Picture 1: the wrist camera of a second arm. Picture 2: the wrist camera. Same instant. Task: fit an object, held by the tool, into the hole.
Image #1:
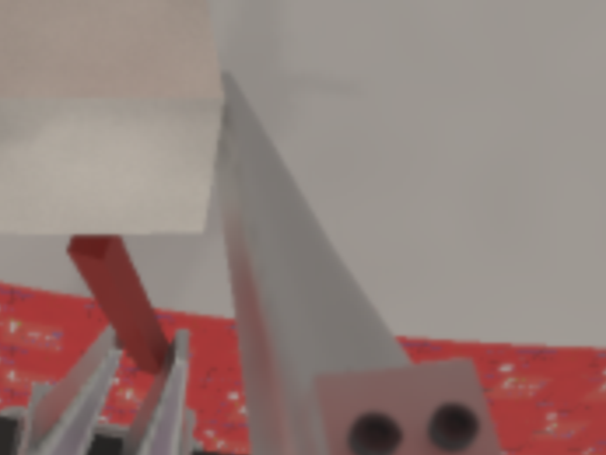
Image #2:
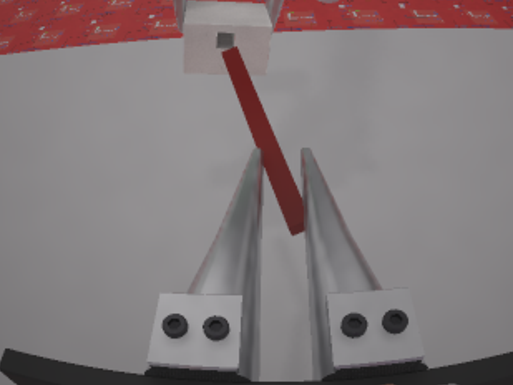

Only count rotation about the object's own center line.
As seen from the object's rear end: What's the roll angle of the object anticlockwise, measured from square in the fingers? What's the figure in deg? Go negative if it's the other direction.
10
